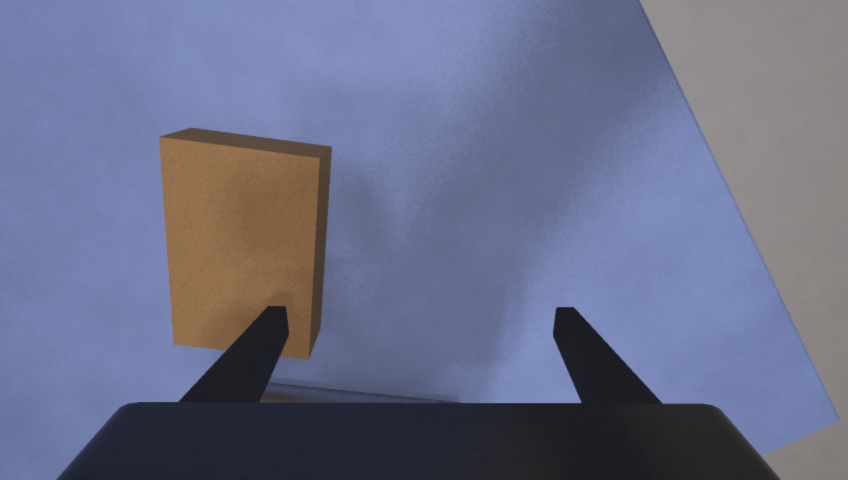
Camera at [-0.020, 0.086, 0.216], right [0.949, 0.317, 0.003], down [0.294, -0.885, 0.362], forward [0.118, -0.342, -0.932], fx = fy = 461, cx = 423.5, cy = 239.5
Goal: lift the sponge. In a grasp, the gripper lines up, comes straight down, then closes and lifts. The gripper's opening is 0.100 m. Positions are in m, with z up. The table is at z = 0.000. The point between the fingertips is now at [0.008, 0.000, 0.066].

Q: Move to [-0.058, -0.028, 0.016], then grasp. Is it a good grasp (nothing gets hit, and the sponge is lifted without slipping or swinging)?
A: Yes

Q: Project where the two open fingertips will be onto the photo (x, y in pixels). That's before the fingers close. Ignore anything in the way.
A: [168, 276] and [378, 277]

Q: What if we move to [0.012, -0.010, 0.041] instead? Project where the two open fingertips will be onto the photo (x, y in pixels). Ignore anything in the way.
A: [307, 312] and [537, 313]

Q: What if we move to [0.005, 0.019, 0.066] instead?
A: [292, 274] and [569, 276]
